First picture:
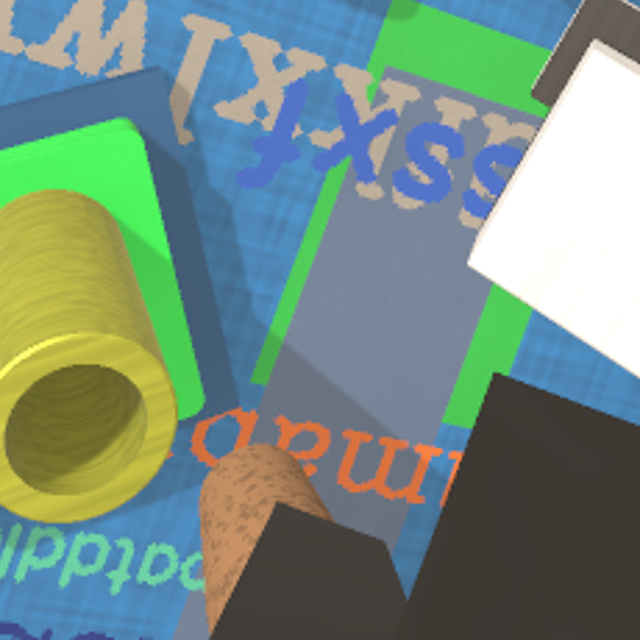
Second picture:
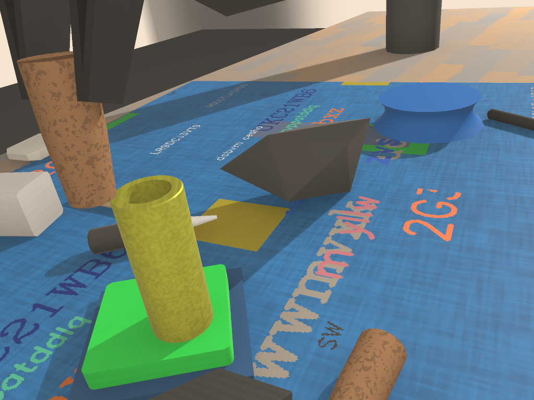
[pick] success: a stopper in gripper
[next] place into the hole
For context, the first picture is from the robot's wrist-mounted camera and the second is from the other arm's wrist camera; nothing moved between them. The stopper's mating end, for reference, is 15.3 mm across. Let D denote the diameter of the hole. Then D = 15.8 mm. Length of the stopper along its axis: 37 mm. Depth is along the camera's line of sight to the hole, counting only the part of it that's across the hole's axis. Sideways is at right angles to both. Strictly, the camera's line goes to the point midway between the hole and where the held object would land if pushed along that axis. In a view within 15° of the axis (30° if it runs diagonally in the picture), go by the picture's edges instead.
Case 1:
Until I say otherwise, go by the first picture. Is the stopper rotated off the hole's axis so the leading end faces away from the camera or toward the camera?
Away
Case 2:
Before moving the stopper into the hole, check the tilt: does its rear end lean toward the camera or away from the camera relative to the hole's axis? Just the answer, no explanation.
Toward
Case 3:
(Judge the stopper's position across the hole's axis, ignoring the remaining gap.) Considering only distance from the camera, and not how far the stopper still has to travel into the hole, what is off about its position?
It is too far from the camera
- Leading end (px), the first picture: (253, 496)
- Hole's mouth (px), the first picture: (77, 430)
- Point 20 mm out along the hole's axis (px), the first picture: (93, 530)
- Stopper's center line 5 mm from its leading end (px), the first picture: (261, 519)
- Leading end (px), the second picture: (93, 198)
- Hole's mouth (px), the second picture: (146, 191)
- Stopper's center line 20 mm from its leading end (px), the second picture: (73, 126)
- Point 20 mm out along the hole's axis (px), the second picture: (129, 130)
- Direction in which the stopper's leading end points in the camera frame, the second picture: [0.07, 0.89, 0.44]
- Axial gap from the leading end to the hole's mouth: 8 mm
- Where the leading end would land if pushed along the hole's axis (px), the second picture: (102, 224)
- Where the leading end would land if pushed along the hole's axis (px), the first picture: (238, 458)
